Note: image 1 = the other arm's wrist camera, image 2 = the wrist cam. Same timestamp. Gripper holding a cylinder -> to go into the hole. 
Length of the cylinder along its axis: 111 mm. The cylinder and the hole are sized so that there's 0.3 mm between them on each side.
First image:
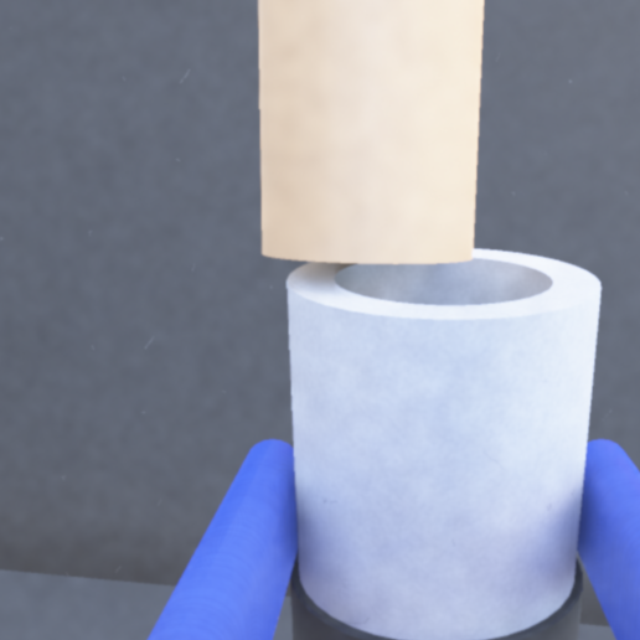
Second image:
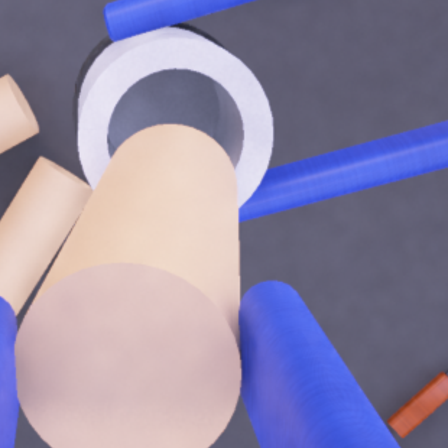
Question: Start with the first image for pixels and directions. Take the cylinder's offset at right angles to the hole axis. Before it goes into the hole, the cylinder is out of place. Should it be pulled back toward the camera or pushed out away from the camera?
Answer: Pulled back

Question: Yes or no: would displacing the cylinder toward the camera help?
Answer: Yes

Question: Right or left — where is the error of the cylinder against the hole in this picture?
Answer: Left

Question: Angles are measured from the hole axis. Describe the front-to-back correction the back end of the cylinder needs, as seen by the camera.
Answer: Leaning toward the camera

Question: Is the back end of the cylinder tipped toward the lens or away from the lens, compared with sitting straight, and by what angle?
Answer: Away from the lens, 8°
